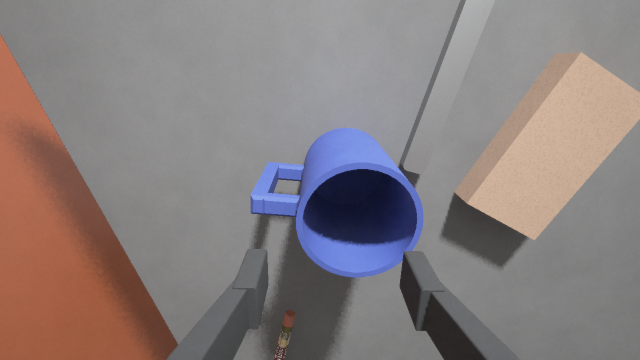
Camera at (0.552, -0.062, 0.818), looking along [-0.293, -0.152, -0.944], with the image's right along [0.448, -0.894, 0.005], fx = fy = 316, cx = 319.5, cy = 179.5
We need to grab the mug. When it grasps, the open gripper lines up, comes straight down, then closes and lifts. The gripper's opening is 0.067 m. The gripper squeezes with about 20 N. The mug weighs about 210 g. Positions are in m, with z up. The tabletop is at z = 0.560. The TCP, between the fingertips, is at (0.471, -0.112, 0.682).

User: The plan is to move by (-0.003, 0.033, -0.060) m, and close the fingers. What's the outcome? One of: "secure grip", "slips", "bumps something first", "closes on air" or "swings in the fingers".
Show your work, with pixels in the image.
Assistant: Open fingertips: (235, 199) and (335, 200)
Their height above the table: 0.062 m
Way in: clear.
The fingers overlap it by 0.040 m from their tips.
Width at the pads: 0.034 m
Once gripped, the pads press on it about 10° from head-on.
Weight: about 210 g
Center of mass: (340, 186), 0.035 m horizontally from the middle of where it's gripped
The pads can hold that.
Answer: secure grip
